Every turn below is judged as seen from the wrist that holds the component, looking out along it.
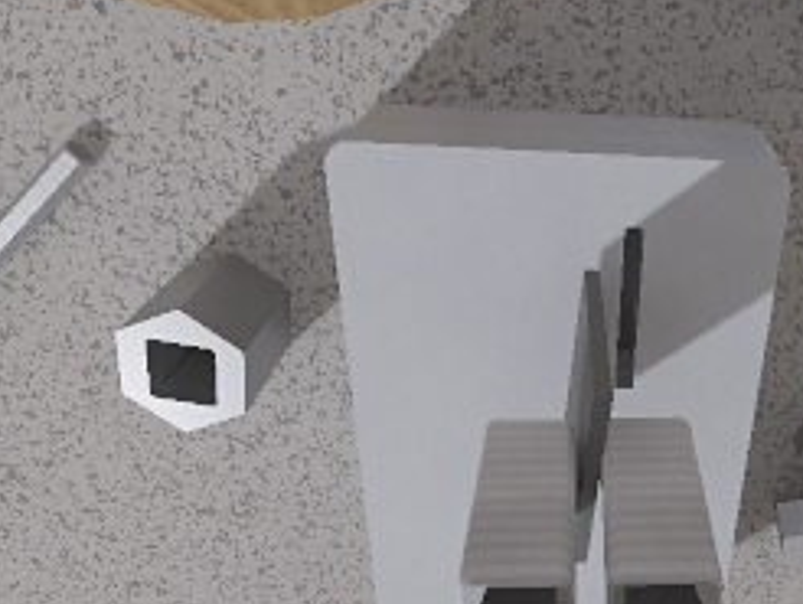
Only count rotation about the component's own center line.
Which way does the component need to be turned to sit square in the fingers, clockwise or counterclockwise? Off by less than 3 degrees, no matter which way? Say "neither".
counterclockwise
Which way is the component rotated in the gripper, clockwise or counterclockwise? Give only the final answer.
clockwise
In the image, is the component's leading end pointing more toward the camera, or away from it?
away
